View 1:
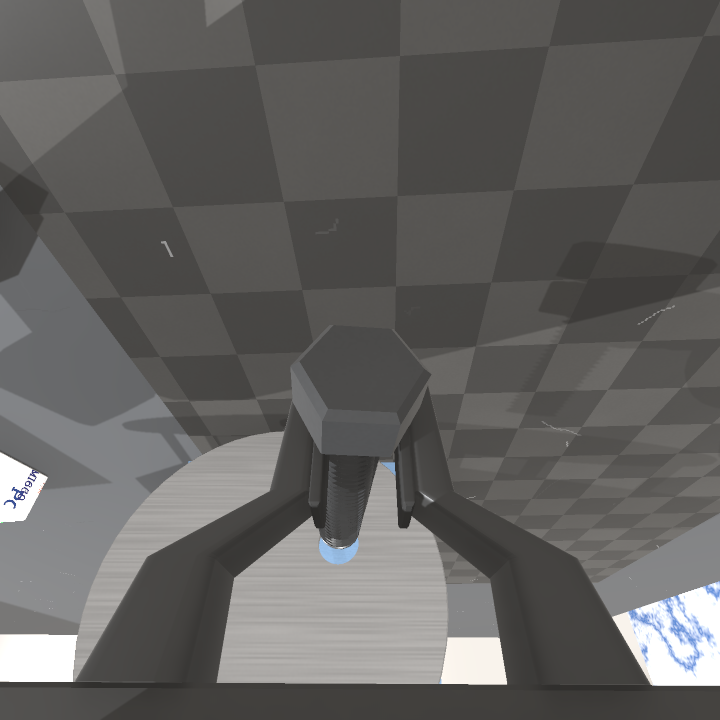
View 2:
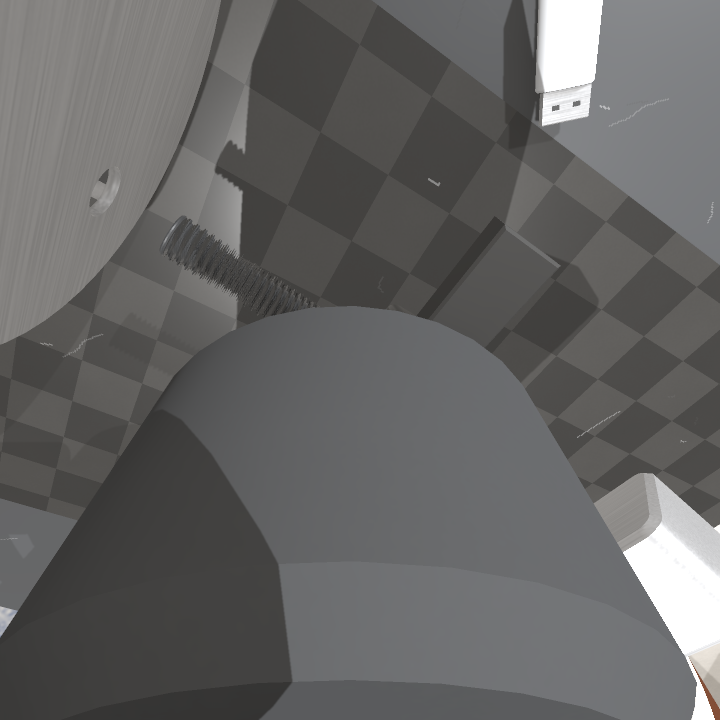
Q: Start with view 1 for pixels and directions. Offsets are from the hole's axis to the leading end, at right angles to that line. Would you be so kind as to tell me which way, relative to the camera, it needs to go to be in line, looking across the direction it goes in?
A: Away from the camera

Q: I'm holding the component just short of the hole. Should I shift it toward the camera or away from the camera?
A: I should shift it away from the camera.

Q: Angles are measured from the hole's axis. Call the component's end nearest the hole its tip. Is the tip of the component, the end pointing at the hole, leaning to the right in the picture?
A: No

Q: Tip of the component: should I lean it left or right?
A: Right.

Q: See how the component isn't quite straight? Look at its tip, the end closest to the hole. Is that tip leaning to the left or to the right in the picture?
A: Left

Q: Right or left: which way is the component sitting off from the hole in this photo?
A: right
